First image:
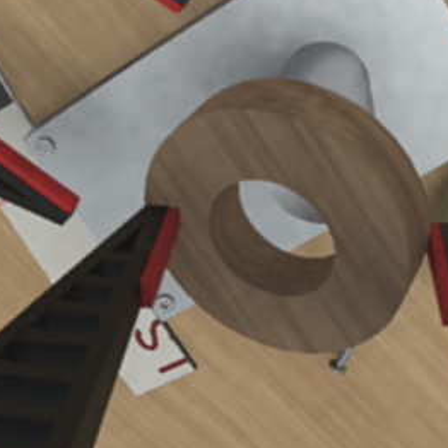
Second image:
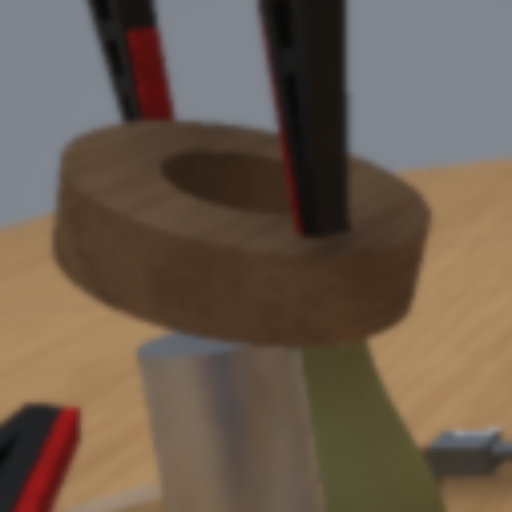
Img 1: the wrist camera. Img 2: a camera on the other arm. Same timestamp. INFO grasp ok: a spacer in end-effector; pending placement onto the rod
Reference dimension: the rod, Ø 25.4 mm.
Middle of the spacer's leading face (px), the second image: [235, 266]

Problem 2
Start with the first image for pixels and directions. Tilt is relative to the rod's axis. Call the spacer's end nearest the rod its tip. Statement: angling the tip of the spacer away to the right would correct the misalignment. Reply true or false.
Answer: false

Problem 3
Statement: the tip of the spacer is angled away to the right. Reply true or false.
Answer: true
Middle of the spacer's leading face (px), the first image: [298, 203]
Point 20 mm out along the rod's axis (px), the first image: [322, 208]
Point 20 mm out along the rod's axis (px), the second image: [194, 212]
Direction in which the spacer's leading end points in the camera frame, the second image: [-0.18, 0.90, 0.40]

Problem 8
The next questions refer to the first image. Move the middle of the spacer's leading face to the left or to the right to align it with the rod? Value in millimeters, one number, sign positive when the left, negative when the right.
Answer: -4.9

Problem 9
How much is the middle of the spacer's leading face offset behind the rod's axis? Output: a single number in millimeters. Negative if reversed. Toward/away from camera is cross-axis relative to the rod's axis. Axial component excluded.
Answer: +3.1

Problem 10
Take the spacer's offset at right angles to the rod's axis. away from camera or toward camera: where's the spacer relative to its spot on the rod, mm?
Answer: away from camera, 3.1 mm
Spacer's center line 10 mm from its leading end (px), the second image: [245, 206]
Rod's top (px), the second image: [215, 337]
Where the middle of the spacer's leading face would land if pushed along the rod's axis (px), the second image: [247, 335]
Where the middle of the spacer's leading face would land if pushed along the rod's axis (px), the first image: [299, 182]
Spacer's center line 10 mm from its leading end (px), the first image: [278, 229]

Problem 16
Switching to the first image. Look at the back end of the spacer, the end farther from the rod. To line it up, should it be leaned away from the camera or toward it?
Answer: Toward it

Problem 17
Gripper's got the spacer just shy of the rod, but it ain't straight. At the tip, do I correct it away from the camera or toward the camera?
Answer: Away
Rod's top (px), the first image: [323, 169]

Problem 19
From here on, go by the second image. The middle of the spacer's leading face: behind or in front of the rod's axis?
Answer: In front

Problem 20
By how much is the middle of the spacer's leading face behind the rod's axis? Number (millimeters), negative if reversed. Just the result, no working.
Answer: -3.3
